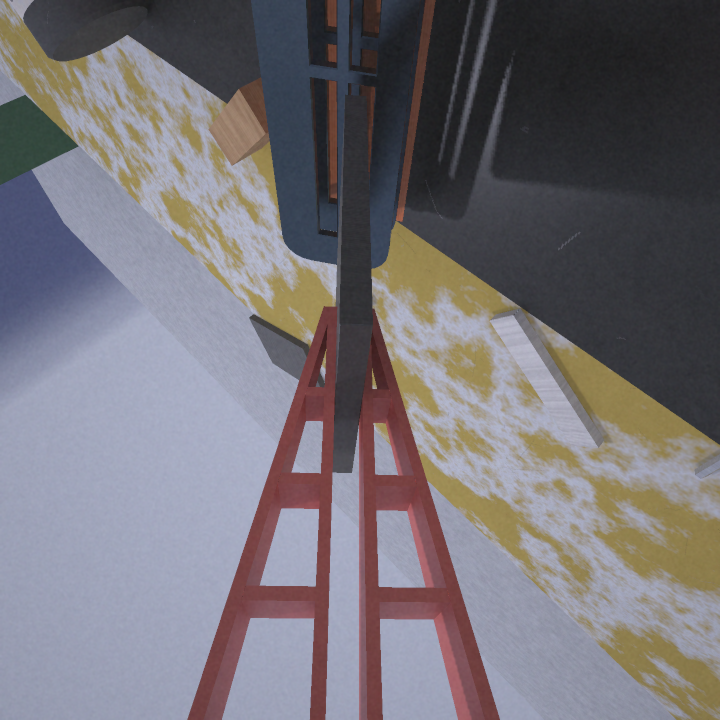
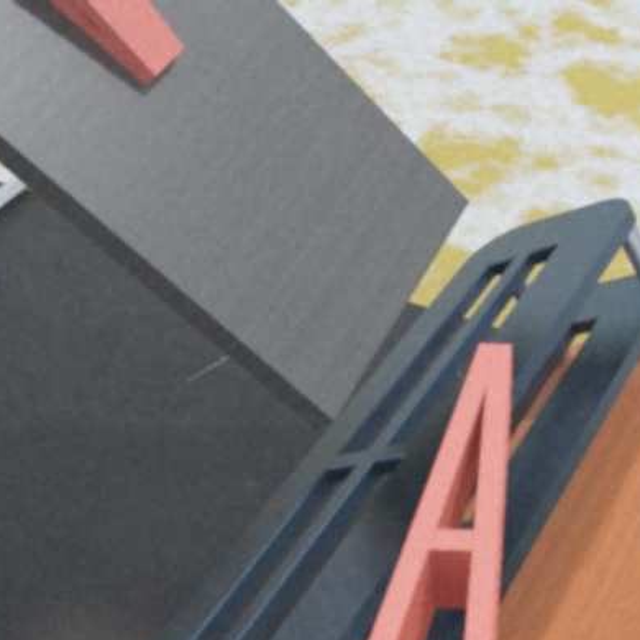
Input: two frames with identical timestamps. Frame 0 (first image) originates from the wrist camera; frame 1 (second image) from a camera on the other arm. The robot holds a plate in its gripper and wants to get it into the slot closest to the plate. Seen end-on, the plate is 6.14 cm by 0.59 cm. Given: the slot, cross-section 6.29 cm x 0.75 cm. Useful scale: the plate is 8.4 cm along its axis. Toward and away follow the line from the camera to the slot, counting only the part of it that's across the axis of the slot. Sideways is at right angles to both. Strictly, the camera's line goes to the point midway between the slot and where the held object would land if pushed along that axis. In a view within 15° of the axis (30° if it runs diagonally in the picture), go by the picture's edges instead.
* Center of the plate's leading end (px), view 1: [349, 191]
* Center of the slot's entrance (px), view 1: [358, 176]
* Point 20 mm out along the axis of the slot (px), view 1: [346, 217]
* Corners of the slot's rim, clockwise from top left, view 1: [349, 84], [375, 88], [364, 242], [346, 239]
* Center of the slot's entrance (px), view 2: [434, 347]
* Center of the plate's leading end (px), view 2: [398, 307]
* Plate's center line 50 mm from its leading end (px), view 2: [184, 104]
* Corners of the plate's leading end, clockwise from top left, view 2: [452, 213], [470, 201], [334, 421], [316, 430]
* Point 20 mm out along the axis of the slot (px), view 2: [378, 261]
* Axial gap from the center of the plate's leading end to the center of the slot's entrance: 11 mm
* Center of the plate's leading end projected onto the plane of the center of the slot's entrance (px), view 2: [430, 355]
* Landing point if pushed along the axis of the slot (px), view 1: [356, 168]
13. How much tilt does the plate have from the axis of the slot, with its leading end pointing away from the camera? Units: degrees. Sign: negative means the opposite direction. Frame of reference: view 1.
9
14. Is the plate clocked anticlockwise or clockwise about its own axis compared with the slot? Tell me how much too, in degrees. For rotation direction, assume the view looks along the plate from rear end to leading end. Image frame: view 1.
Clockwise, 1°
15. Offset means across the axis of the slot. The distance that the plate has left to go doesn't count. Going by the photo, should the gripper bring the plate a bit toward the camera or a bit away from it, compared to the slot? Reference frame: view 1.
A bit away from the camera, 3 mm.
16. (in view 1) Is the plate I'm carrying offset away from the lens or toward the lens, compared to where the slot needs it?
It's offset toward the lens.
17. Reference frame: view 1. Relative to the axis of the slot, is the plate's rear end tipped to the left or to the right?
Right
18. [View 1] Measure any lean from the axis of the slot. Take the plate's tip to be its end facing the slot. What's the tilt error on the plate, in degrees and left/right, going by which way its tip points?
10° left
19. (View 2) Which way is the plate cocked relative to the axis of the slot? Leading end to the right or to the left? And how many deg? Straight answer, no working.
Right, 13°
